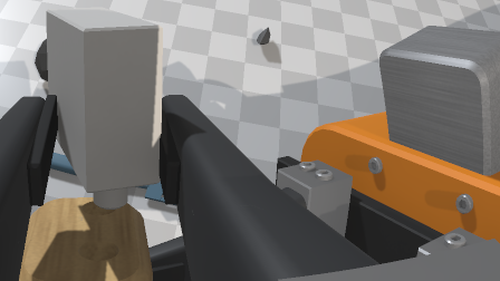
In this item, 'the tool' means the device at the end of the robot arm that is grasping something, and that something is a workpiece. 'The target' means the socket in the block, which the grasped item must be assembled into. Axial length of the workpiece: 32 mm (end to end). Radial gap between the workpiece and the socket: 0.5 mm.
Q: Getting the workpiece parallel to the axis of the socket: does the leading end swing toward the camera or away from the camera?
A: toward
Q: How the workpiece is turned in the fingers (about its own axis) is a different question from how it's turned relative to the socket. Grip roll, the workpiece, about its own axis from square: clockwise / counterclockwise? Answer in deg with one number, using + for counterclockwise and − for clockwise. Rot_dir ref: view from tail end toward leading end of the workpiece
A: +16
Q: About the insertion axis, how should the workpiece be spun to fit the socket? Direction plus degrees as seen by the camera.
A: CW 16°
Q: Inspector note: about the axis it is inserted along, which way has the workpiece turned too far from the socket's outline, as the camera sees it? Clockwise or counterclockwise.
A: counterclockwise
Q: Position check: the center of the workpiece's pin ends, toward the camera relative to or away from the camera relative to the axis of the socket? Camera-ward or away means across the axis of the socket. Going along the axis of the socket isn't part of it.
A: away
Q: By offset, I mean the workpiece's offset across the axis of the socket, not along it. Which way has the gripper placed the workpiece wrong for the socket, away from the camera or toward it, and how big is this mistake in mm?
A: Away from the camera, 2.6 mm.
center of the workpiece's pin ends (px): (97, 183)
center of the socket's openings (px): (98, 227)
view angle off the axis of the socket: 62°
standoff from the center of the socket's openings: 8.2 mm
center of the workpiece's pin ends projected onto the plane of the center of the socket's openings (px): (98, 221)
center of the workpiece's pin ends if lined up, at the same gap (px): (98, 188)
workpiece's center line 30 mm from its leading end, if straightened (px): (95, 24)
